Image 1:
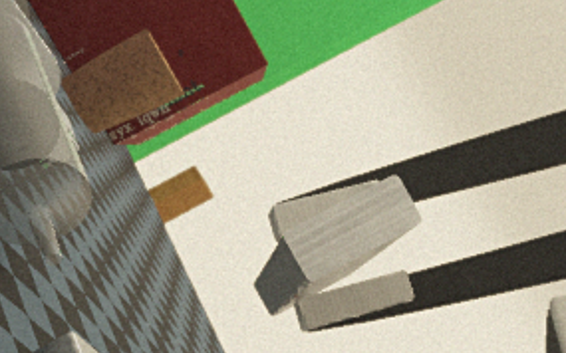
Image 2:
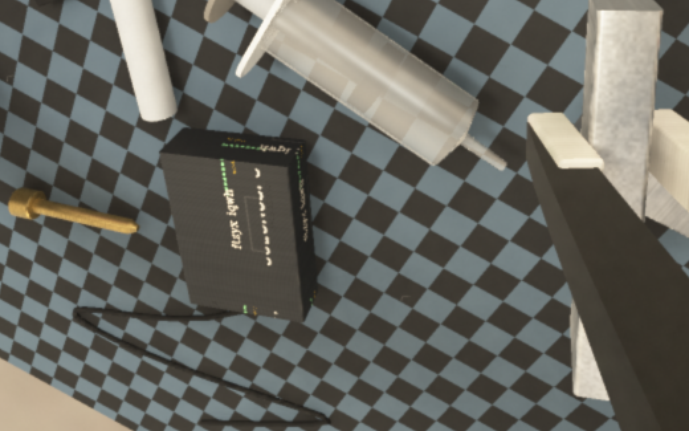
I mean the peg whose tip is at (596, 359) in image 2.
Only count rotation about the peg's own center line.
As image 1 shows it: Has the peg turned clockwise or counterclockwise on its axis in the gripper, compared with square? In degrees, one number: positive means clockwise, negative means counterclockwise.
-13.4
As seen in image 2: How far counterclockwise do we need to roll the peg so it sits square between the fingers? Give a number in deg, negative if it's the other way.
13.4
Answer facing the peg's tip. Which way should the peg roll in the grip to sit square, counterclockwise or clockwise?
clockwise
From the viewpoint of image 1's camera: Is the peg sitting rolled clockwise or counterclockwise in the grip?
counterclockwise
